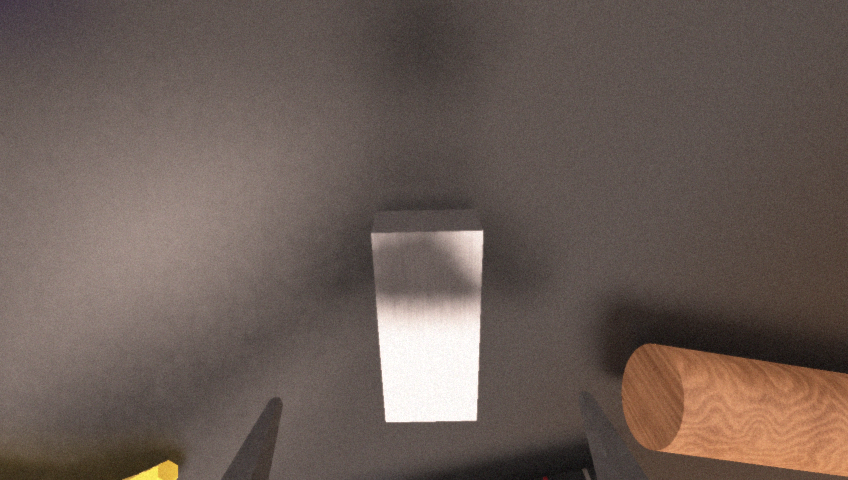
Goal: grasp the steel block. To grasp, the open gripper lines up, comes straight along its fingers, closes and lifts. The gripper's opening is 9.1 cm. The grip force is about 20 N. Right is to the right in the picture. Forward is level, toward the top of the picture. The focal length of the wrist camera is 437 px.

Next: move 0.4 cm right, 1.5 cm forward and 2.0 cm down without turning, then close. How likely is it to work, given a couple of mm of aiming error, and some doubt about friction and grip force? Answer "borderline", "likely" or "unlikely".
likely

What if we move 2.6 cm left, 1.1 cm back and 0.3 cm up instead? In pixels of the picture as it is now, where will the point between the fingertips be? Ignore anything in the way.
(347, 432)

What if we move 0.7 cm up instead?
(430, 417)

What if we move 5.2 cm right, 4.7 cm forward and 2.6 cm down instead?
(594, 222)
